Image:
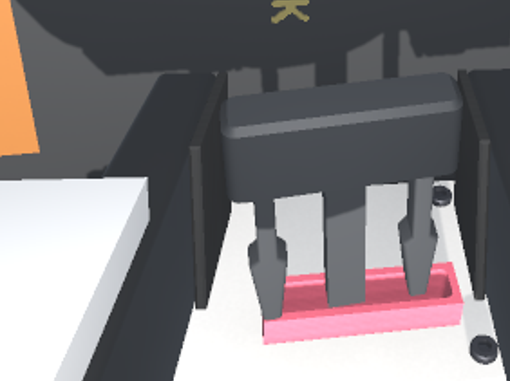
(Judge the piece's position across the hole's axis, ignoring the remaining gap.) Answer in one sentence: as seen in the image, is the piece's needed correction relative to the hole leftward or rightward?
Its needed correction is rightward.
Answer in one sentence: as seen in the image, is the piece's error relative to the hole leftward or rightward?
Its error is leftward.
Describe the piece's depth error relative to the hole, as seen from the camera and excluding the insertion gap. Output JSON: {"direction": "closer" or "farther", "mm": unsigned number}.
{"direction": "closer", "mm": 3.3}
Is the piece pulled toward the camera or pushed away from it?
pulled
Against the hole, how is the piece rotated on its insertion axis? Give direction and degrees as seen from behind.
Anticlockwise 2°
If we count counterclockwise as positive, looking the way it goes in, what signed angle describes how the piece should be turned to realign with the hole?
-2°
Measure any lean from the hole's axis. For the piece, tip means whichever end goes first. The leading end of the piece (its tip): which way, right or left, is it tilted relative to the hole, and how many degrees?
Right, 4°
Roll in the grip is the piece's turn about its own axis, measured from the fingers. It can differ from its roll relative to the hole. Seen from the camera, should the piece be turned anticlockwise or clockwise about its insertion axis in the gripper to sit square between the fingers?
Clockwise
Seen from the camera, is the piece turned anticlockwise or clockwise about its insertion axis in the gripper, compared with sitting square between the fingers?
Anticlockwise
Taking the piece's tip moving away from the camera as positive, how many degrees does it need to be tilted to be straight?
-4°
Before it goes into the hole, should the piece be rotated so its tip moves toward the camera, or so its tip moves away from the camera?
It should be rotated so its tip moves toward the camera.
